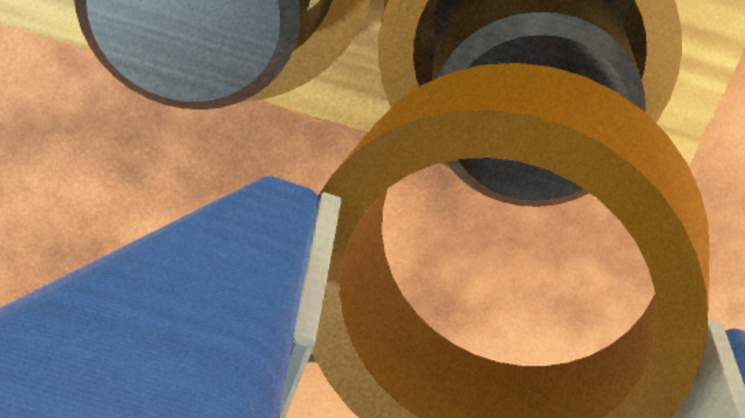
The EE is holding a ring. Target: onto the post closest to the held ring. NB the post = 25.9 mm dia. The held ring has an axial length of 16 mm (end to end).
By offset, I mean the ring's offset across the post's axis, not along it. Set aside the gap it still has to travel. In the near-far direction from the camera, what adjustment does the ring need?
Move it nearer the camera.

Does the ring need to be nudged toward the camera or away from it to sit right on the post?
Toward it

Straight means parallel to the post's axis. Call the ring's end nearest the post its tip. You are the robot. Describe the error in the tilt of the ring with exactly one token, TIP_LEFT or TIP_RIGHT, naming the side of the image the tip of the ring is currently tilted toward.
TIP_RIGHT

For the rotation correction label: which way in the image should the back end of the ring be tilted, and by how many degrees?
Right, 11°

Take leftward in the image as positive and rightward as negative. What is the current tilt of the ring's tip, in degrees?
-11°

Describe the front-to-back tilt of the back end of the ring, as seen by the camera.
Leaning toward the camera

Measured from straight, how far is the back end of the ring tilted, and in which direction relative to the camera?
8°, toward the camera

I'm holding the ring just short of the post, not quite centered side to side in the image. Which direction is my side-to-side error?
Leftward.

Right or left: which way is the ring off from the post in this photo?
It's off to the left.

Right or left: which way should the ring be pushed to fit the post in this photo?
It should be pushed to the right.
